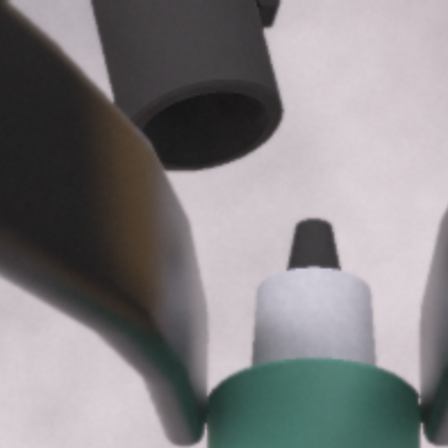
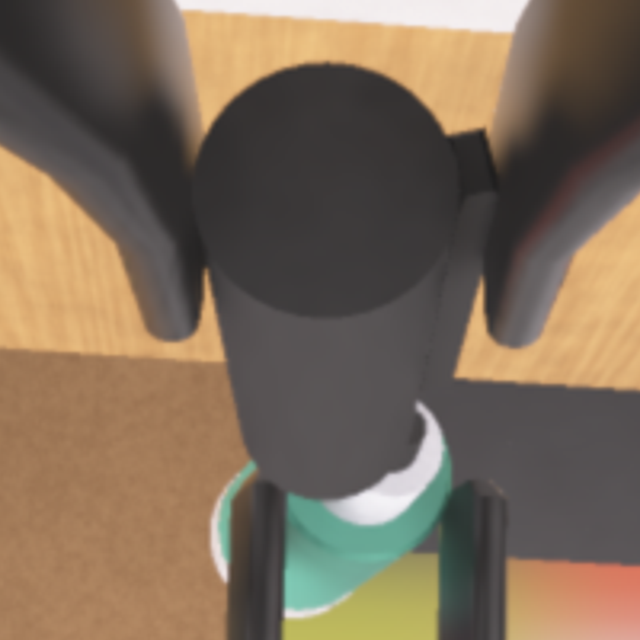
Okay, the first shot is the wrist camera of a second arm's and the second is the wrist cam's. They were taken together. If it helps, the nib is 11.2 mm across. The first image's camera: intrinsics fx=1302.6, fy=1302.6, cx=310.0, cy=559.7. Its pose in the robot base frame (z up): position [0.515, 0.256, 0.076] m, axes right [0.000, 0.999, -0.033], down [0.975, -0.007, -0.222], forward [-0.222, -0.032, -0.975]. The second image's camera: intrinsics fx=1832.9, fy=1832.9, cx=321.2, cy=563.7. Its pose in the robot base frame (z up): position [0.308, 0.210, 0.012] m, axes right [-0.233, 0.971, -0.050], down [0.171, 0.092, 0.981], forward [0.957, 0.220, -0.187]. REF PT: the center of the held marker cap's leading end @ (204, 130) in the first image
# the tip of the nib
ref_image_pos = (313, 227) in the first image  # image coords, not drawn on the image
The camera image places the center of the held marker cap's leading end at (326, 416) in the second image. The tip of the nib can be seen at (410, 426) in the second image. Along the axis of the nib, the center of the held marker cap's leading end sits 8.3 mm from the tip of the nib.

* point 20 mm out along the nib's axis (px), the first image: (313, 31)
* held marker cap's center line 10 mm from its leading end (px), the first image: (180, 31)
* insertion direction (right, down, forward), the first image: [0.00, 0.97, -0.24]
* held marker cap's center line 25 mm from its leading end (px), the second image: (326, 335)
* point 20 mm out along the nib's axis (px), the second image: (480, 359)
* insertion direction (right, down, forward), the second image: [-0.23, 0.19, 0.95]
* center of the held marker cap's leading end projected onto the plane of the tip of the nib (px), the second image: (303, 441)
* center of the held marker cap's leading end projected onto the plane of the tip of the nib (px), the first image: (203, 215)
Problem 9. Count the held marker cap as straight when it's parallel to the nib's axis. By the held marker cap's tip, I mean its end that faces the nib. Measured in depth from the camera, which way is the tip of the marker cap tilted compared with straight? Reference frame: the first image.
Away from the camera
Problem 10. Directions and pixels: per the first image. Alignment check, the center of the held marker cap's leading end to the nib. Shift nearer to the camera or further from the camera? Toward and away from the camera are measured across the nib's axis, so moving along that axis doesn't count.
further
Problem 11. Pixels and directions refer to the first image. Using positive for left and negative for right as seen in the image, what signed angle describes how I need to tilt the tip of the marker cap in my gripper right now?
13.7°
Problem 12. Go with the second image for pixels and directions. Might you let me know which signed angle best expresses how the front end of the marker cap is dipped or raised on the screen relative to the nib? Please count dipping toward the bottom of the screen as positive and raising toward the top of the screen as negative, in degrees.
-2.7°
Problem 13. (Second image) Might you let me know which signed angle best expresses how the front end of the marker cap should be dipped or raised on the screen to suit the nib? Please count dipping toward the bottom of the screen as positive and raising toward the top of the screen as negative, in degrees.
+2.7°
